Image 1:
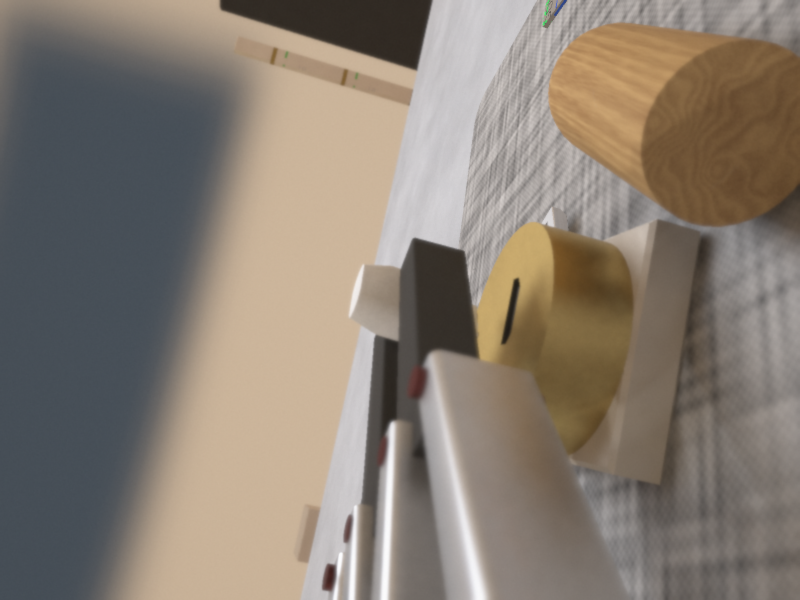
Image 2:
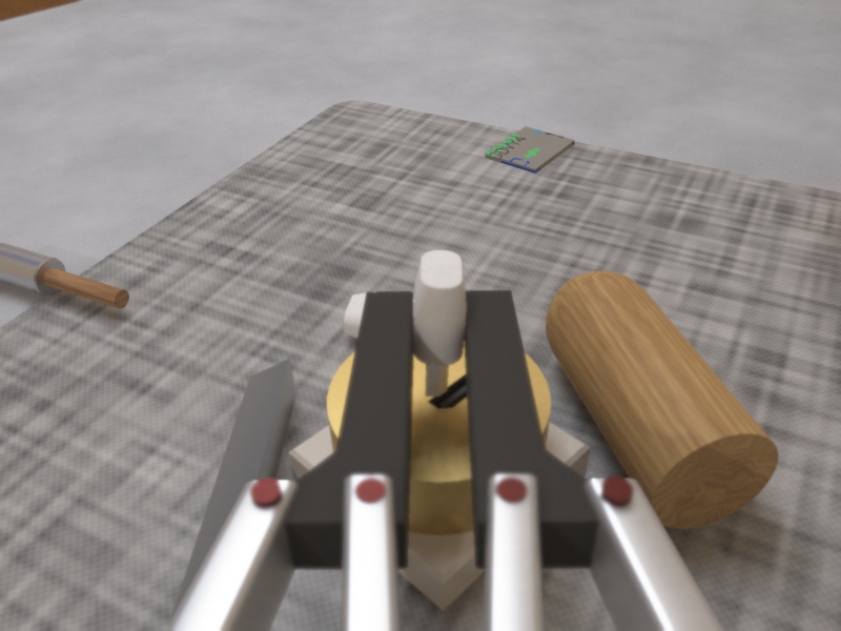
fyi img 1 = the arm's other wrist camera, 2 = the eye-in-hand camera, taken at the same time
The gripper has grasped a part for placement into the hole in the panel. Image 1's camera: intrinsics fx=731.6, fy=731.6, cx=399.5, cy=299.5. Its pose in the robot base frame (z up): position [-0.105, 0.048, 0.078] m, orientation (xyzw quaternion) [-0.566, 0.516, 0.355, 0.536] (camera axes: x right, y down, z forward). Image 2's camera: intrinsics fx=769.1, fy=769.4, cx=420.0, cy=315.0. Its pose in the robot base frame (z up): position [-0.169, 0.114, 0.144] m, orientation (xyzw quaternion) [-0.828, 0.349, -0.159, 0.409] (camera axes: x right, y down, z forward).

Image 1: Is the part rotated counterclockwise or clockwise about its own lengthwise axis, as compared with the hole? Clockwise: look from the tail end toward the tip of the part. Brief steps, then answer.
Across its tip, its midline runs from (469, 335) to (478, 320)
Matched to the hole, that would run from (470, 328) to (477, 327)
So it's rolled about 44° counterclockwise
=> counterclockwise
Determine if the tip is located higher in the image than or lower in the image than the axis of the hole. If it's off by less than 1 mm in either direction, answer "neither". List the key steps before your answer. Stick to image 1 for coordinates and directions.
Tip at (473, 327), hole at (511, 310)
Gap along the axis ≈ 6.8 mm
Pushed straight in, it lands at (503, 335)
Its miss has a component of 25.9 px toward the bottom of the picture
Scale that way ≈ 4.66 px/mm
Offset = 25.9 / 4.66 = 5.6 mm
=> lower
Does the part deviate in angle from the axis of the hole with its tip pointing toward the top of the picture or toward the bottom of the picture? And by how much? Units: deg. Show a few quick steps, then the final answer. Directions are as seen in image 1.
Tip at (473, 327)
20 mm back along its center line: (385, 299)
If it were straight, that would be at (384, 305)
The difference has a component of 5.9 px toward the top of the picture
At about 4.79 px/mm, that's 5.9 / 4.79 = 1.2 mm
Its tail end leans asin(1.2 / 20) = 3° that way, so its tip points toward the bottom of the picture
=> down, 3 deg
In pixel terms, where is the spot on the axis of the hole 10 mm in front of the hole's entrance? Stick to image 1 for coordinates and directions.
(467, 299)
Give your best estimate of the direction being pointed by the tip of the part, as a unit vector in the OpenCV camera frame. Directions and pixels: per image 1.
[0.94, 0.30, 0.17]
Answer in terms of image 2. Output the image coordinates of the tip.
(436, 375)
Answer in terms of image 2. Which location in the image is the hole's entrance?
(459, 390)
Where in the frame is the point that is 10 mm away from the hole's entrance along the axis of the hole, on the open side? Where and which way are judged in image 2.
(459, 355)
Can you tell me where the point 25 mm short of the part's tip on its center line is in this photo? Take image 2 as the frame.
(441, 274)
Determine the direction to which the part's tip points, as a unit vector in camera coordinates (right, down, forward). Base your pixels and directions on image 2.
[-0.03, 0.81, 0.58]
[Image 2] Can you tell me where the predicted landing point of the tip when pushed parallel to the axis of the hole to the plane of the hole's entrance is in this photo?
(436, 398)
